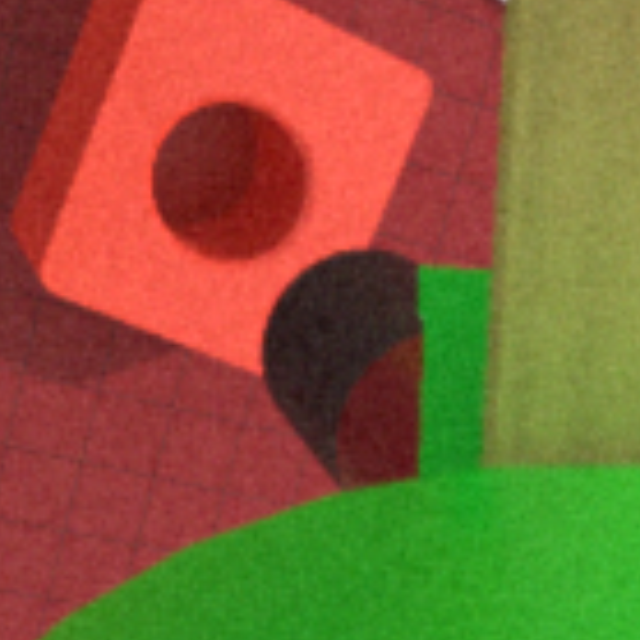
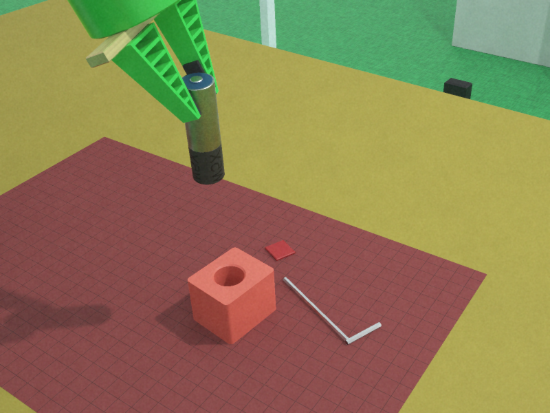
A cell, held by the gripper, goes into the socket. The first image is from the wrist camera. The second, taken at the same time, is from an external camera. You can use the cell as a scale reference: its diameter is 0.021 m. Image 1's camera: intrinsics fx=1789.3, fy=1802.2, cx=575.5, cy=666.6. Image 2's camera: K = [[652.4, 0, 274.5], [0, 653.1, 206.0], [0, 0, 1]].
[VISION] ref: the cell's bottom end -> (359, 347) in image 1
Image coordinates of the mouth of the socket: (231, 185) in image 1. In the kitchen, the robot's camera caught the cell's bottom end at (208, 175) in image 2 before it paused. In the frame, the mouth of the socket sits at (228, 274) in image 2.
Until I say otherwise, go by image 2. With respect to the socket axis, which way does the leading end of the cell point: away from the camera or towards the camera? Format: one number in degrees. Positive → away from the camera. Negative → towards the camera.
5.4
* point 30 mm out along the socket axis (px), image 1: (280, 222)
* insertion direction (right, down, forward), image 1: [-0.37, -0.39, 0.84]
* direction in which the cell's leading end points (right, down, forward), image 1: [-0.40, -0.46, 0.79]
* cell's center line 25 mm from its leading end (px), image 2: (204, 143)
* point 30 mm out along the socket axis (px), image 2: (225, 242)
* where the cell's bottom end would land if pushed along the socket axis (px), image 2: (220, 275)
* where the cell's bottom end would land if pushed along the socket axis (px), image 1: (194, 203)

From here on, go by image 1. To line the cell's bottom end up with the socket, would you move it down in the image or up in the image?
up
